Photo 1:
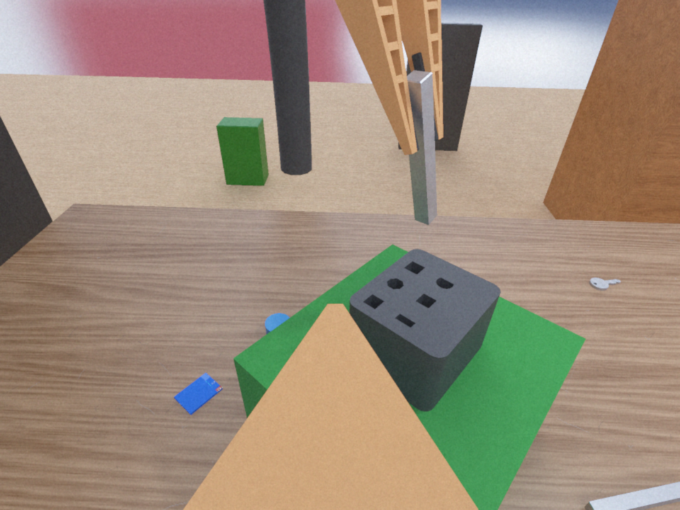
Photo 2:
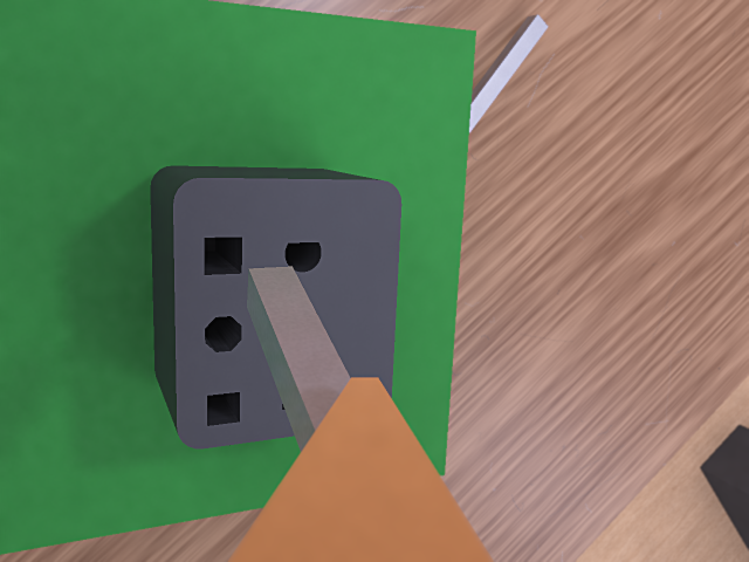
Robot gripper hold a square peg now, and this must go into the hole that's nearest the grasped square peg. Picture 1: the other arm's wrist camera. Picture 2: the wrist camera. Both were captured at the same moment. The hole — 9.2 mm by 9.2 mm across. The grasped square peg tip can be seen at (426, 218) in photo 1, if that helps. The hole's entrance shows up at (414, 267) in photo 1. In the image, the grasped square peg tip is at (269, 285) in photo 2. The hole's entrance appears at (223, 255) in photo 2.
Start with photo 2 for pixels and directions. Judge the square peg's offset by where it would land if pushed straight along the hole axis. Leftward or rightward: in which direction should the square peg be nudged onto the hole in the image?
Leftward

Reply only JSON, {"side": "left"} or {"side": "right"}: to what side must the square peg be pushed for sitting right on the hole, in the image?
{"side": "left"}

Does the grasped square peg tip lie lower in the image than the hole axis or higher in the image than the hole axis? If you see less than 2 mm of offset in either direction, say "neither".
neither

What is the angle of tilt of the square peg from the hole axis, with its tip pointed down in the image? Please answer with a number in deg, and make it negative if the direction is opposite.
-16

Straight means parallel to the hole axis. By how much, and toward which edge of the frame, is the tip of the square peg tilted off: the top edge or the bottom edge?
16° toward the top edge

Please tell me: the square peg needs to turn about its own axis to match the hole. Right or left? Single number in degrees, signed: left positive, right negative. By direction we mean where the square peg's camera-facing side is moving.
-2
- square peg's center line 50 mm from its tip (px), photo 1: (420, 138)
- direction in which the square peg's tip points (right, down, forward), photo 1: [0.21, 0.66, 0.73]
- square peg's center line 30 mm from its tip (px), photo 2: (307, 373)
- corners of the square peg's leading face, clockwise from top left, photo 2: (250, 269), (289, 267), (286, 301), (248, 303)
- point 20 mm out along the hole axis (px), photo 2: (242, 272)
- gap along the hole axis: 35 mm
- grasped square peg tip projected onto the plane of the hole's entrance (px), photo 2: (230, 254)
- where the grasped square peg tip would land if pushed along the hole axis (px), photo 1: (417, 268)

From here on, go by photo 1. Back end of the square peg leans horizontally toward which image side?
Left
